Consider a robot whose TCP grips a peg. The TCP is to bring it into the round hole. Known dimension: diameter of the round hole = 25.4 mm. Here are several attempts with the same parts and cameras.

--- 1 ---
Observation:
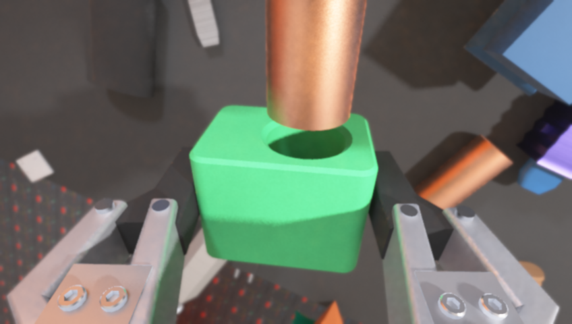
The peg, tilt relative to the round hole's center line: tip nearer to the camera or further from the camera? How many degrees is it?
0°

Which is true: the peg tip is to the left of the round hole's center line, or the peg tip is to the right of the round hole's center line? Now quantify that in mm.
0.0 mm

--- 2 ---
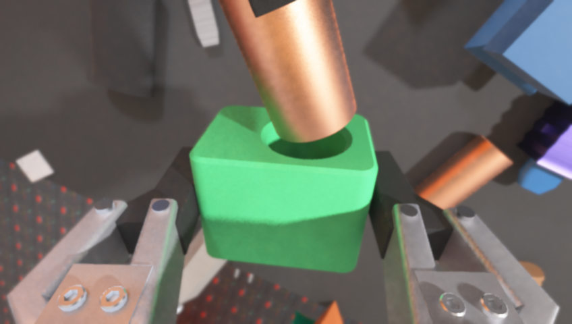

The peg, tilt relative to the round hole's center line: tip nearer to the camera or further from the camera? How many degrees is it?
further, 7°

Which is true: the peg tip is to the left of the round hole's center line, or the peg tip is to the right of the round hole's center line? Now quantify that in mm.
right, 2.0 mm

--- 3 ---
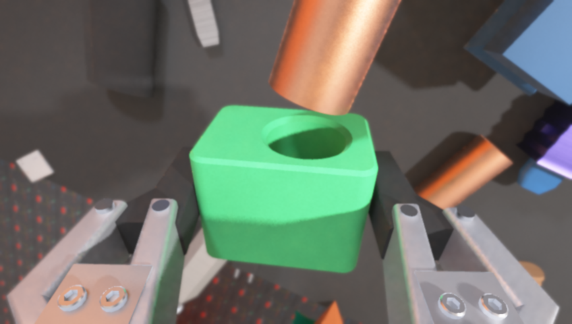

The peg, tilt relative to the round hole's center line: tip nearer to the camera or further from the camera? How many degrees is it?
nearer, 5°

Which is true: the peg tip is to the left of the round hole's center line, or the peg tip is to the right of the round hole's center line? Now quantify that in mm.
0.0 mm
